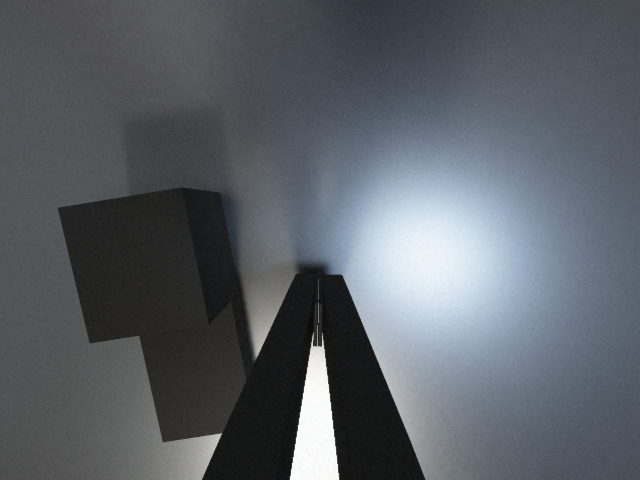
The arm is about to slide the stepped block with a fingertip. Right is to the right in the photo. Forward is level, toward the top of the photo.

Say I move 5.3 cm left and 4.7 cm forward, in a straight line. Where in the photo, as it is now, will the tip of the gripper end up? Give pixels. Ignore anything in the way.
(198, 189)

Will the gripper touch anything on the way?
Yes.

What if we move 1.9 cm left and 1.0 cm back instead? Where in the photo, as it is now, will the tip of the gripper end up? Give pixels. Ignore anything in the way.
(278, 315)

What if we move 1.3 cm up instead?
(318, 301)

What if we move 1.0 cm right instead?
(341, 293)

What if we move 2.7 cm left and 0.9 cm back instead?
(260, 313)
